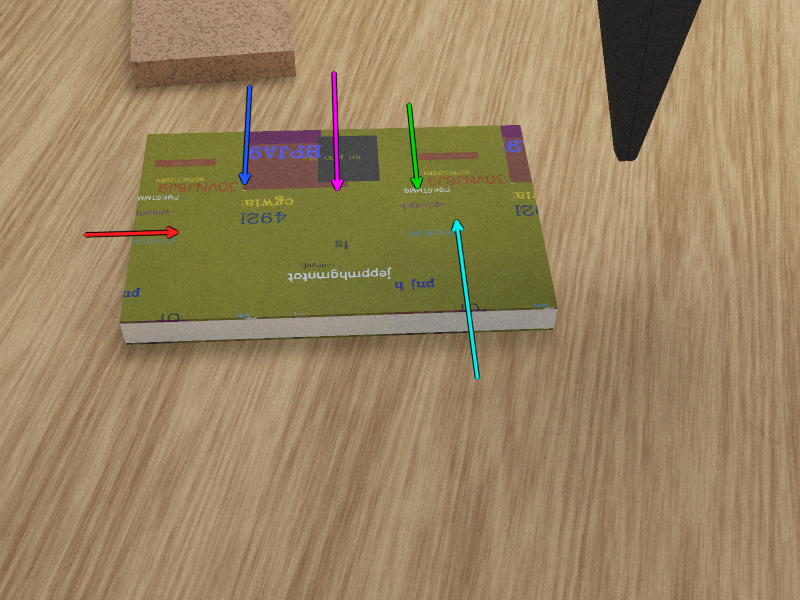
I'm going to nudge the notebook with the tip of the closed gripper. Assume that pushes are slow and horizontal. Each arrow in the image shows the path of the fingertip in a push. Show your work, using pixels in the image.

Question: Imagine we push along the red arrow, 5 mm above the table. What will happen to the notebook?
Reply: Center of mass: [338, 226]
Path: [86, 234] to [176, 232]
The line of the push goes through the center of mass.
That leaves almost no lever to turn it.
Answer: It slides along with almost no turn.
